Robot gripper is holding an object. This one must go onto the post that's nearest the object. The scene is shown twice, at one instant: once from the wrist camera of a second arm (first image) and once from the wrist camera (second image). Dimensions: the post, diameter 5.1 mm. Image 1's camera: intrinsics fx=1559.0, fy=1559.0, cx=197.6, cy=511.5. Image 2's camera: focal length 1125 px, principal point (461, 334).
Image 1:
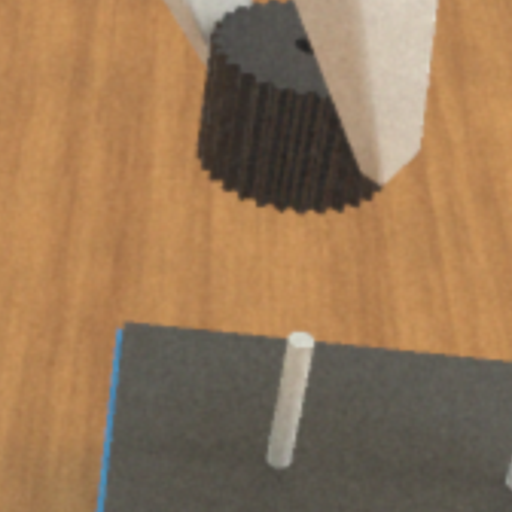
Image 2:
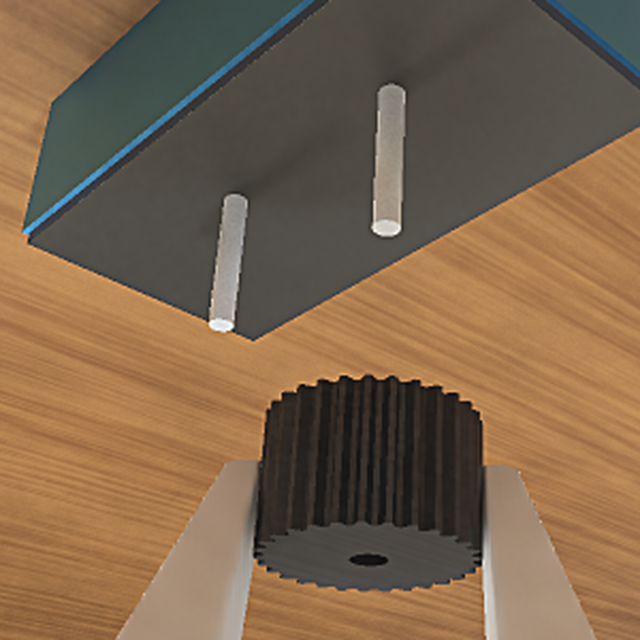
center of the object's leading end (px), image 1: (291, 161)
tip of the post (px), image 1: (301, 339)
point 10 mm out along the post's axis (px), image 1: (309, 298)
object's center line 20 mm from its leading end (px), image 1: (310, 54)
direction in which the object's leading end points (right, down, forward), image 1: [-0.11, 0.72, 0.69]
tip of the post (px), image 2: (386, 228)
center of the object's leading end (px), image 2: (374, 423)
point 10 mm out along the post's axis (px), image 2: (384, 274)
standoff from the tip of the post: 44.5 mm
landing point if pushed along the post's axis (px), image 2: (384, 188)
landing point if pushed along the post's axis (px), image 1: (257, 362)

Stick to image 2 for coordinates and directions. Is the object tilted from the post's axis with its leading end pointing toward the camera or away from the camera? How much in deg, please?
toward, 1°

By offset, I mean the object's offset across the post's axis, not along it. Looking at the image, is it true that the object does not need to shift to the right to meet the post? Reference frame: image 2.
No

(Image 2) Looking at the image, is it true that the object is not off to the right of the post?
Yes

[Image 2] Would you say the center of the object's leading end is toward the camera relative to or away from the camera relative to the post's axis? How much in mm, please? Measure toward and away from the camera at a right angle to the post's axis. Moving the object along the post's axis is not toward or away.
toward, 12.0 mm

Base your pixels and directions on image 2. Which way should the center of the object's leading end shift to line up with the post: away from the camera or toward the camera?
away
